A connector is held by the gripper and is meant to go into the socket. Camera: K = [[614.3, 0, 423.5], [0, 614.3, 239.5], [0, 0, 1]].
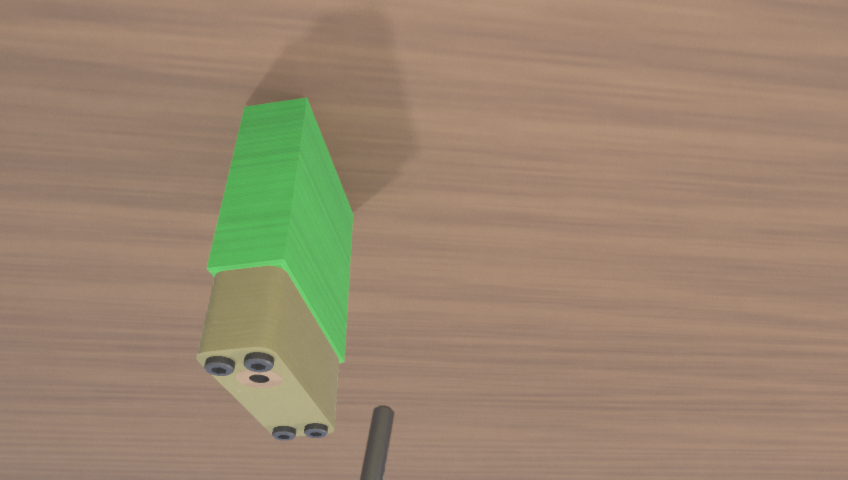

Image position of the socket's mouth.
(259, 378)
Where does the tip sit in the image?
(384, 408)
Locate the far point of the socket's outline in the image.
(259, 382)
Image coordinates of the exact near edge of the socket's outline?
(258, 374)
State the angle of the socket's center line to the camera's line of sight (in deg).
66
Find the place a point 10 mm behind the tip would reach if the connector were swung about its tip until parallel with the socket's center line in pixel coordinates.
(383, 463)
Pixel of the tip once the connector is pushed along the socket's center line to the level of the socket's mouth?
(385, 320)
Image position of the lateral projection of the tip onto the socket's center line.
(247, 458)
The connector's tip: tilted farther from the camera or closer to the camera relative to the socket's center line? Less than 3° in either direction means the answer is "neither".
neither
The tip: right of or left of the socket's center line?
Right
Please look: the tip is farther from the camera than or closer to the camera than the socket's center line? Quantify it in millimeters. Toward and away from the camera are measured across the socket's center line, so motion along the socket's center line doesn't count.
31.0 mm closer
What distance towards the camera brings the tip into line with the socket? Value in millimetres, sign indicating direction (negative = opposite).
-31.0
